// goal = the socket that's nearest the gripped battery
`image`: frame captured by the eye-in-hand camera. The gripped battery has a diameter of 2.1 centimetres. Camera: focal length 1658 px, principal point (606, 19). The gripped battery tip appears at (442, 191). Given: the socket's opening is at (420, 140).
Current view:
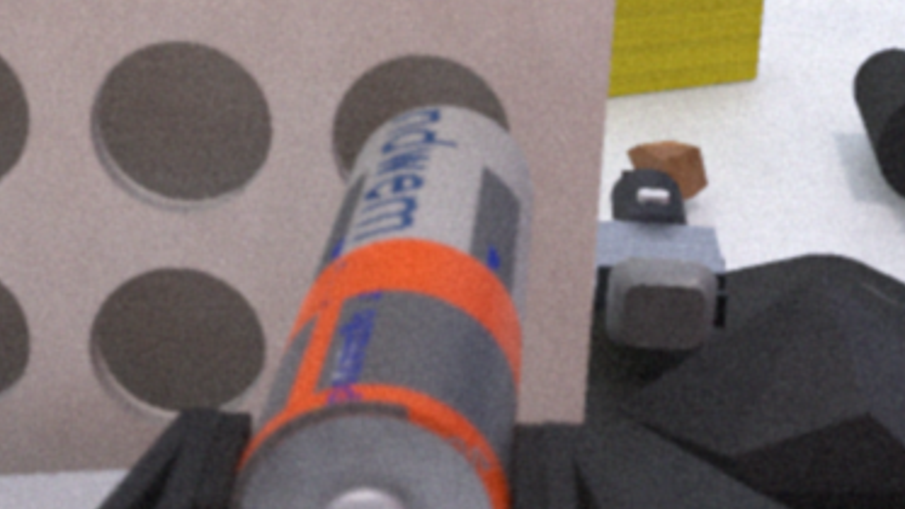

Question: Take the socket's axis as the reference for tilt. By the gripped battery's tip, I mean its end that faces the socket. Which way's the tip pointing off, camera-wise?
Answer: Toward the camera.
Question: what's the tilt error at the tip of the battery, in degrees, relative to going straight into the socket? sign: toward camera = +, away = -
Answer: +2°
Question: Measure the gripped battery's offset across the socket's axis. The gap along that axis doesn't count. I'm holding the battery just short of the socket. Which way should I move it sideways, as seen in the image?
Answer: Left.
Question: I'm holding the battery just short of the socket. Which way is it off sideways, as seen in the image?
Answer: Right.
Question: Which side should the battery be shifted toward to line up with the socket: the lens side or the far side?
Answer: the lens side
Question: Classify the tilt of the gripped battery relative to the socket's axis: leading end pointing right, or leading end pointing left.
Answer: right
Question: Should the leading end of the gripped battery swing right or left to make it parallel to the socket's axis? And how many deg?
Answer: left, 2 degrees
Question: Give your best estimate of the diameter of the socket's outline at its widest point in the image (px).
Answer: 179 px
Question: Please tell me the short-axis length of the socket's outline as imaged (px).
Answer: 169 px
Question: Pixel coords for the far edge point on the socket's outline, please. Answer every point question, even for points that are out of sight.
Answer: (410, 223)
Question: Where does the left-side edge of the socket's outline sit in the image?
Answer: (331, 129)
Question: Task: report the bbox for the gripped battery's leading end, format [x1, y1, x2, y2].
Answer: [352, 105, 533, 274]
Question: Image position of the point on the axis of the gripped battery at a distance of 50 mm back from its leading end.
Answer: (396, 399)
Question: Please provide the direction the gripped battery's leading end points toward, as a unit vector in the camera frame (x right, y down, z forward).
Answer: [-0.02, -0.26, 0.97]
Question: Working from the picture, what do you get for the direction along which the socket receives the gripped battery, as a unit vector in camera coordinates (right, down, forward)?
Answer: [-0.06, -0.23, 0.97]
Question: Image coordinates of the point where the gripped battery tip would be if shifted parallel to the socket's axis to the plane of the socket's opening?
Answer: (447, 149)
